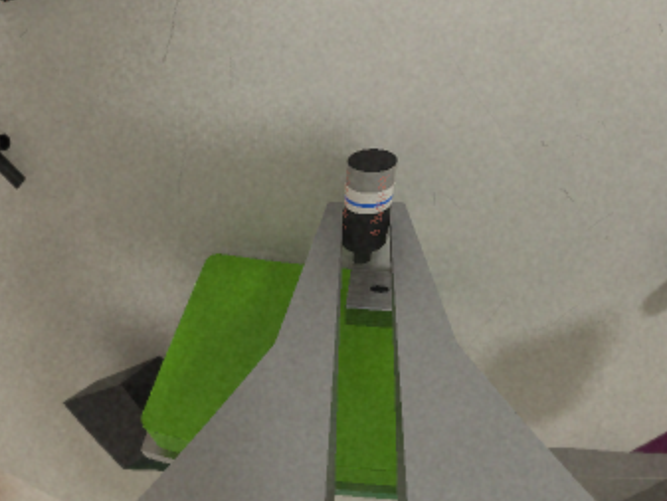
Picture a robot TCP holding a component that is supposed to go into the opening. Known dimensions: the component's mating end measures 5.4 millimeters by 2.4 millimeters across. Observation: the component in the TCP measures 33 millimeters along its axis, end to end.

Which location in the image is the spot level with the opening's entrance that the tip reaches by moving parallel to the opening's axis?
[361, 289]

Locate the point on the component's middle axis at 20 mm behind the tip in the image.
[368, 203]

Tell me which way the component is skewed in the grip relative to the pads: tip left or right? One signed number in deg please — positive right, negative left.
-5

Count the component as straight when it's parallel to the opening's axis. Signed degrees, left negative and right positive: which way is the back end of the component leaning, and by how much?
+3°

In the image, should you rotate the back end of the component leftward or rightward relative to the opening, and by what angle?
Leftward, 3°

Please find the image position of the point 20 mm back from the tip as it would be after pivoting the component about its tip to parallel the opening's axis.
[363, 205]

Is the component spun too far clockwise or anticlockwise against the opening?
anticlockwise

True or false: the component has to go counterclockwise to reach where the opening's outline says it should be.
False.

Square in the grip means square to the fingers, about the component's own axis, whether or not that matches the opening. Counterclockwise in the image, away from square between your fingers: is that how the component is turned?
Yes

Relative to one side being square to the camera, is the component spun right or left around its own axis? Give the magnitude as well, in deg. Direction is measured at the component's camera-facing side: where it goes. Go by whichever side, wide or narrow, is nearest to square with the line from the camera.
Hard to tell from this view: probably between 7° right and 40° right. A closer look or another angle would help.

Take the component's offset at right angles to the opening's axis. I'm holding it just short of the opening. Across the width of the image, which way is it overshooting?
To the left.

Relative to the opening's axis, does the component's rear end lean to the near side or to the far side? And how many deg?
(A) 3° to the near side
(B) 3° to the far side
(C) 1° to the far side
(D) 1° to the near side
B

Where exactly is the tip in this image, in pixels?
[361, 261]

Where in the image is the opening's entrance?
[379, 289]

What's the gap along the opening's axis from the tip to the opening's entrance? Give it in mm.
12.2 mm
